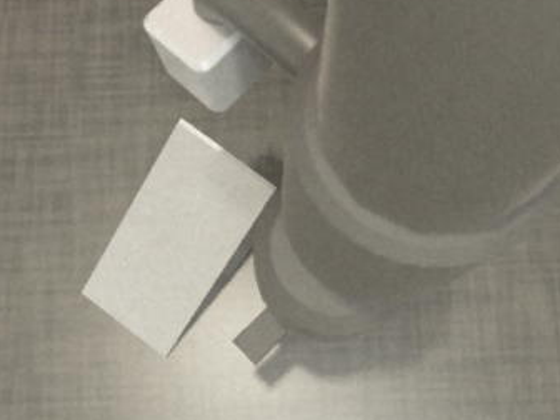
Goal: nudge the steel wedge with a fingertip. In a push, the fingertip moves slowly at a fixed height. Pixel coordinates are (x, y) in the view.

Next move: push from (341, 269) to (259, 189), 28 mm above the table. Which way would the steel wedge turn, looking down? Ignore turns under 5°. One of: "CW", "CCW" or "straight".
CCW
